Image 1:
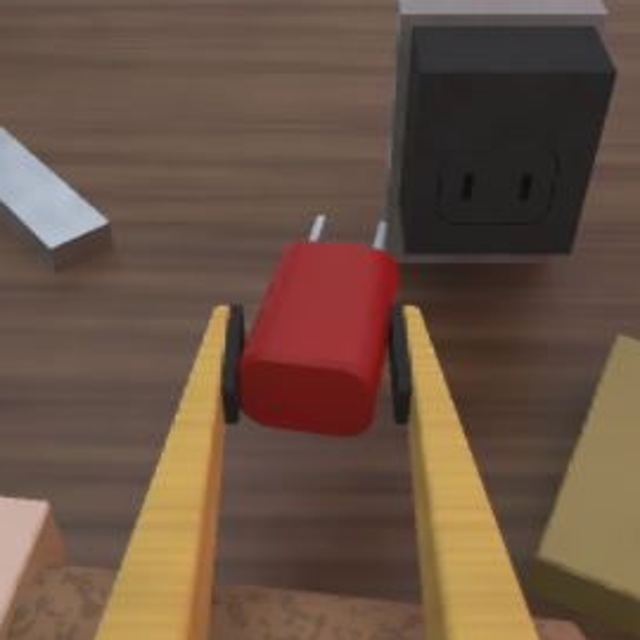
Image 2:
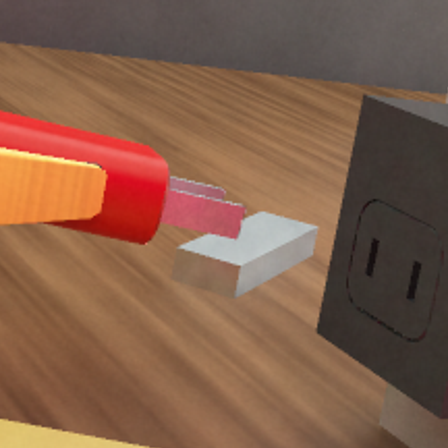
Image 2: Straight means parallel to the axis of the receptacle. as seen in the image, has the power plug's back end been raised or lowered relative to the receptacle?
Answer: it's been raised.

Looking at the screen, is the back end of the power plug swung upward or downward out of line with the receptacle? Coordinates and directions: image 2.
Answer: upward

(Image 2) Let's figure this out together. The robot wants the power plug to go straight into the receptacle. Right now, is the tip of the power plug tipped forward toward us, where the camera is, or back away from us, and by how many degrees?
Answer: Forward toward us, 8 degrees.

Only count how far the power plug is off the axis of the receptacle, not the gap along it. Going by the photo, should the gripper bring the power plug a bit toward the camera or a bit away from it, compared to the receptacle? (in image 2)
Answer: A bit toward the camera, 31 mm.

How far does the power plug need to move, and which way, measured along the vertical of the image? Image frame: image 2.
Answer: 8 mm toward the bottom

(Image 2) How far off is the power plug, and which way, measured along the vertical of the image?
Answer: 8 mm toward the top

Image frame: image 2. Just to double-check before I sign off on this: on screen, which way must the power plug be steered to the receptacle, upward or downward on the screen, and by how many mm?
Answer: Downward, 8 mm
